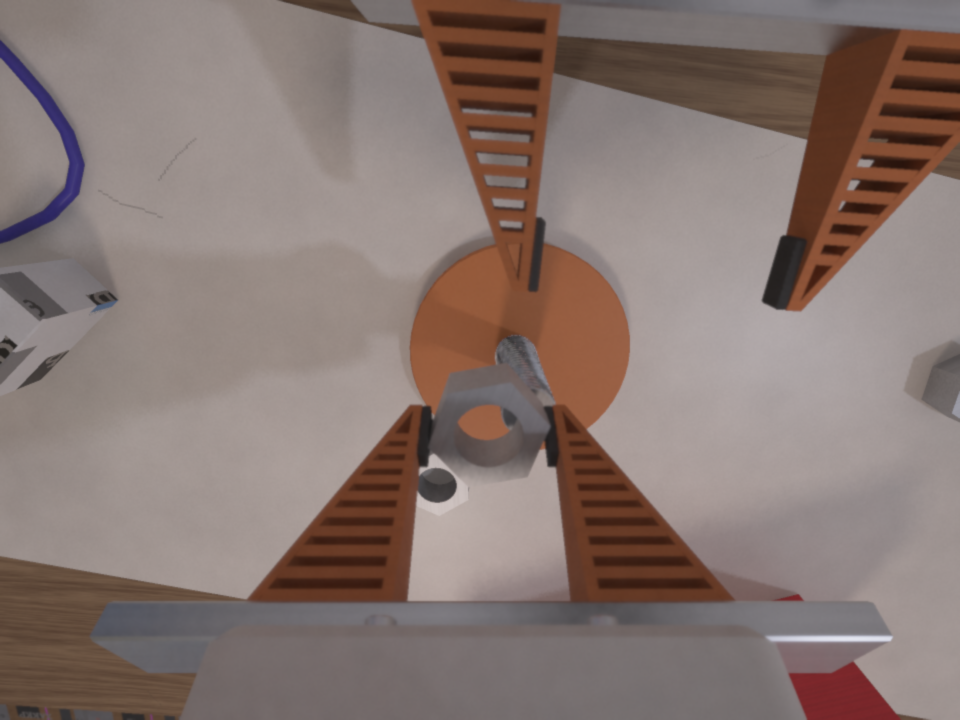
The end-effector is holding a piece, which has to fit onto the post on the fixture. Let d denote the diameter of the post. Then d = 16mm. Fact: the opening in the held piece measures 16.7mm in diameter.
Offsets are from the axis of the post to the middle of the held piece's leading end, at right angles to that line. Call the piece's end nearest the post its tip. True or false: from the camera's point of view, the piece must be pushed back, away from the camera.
True
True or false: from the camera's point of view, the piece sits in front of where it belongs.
True
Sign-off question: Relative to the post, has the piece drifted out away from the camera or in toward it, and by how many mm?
In toward the camera, 4.3 mm
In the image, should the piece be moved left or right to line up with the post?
Right
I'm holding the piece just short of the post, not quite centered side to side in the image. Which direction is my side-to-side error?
Leftward.
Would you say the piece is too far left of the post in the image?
Yes
